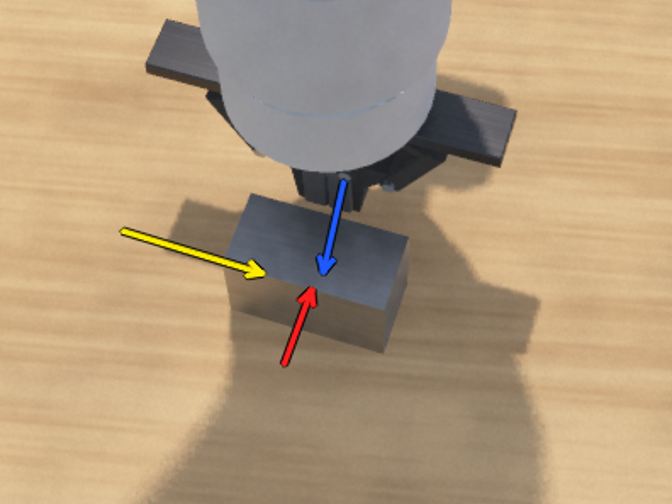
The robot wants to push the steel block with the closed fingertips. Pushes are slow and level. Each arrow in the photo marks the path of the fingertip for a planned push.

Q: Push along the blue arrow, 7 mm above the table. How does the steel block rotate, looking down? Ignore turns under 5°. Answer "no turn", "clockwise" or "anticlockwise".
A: no turn
